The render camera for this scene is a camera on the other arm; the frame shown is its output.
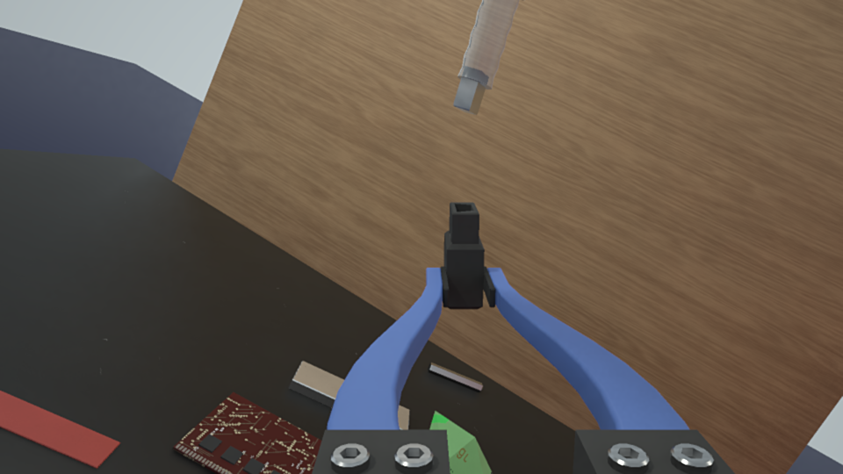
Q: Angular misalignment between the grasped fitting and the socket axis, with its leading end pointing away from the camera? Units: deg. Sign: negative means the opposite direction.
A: -6
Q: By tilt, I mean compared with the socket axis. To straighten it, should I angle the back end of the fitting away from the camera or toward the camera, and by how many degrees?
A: Toward the camera, 6 degrees
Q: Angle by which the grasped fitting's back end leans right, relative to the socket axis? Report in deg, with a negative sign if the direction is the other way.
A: 17
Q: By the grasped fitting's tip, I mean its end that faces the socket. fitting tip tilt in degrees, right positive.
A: -17
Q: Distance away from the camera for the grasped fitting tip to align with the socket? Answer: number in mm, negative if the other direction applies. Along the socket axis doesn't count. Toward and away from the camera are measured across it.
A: 3
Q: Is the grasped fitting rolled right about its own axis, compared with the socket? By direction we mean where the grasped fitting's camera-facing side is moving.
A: no
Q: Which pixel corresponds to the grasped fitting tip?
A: [466, 111]
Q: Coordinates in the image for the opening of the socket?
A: [463, 207]
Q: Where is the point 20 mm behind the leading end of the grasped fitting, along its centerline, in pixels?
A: [488, 39]
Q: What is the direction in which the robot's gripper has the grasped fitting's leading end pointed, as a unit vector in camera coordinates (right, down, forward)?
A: [-0.29, 0.94, 0.17]
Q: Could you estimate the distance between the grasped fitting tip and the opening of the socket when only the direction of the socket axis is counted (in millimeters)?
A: 28
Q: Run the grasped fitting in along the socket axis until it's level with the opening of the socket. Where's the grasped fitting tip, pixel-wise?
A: [464, 209]
